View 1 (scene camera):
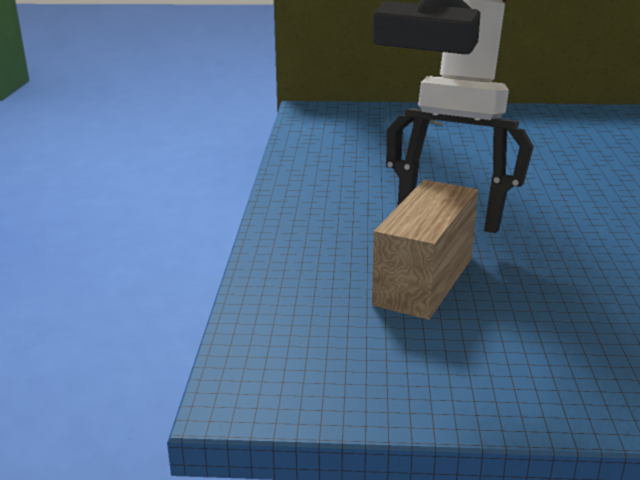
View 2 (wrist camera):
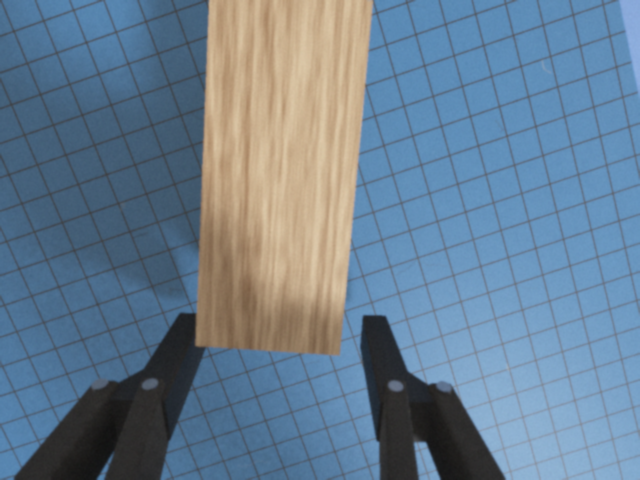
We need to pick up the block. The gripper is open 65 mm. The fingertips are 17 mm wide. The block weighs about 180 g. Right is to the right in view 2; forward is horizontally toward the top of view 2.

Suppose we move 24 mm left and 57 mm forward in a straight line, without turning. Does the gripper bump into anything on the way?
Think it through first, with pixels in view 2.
Path of the gripper's tip: (283, 331) to (220, 193)
Height above the table: 23 mm to 23 mm
After 27 mm, a finger hits the block at (338, 258).
Answer: Yes
